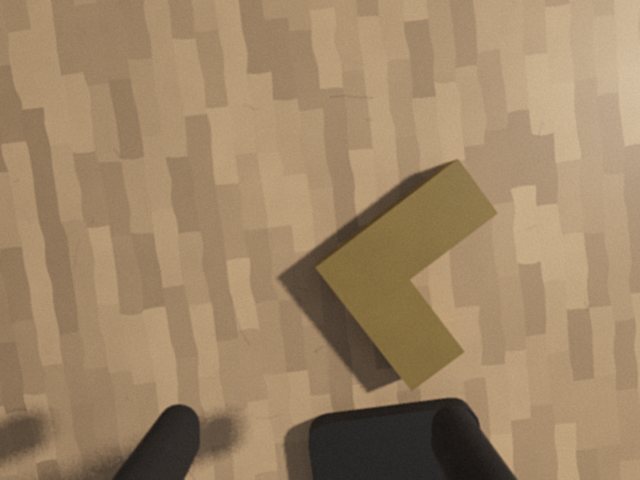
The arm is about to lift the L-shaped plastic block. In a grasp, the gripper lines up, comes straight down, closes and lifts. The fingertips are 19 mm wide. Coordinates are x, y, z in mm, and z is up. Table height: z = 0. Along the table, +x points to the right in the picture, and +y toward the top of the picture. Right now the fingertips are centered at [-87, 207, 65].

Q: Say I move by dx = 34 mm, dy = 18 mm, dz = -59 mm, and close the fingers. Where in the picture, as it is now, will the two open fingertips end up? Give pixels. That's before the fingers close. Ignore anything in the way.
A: [310, 323] and [471, 324]

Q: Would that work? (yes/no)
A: yes
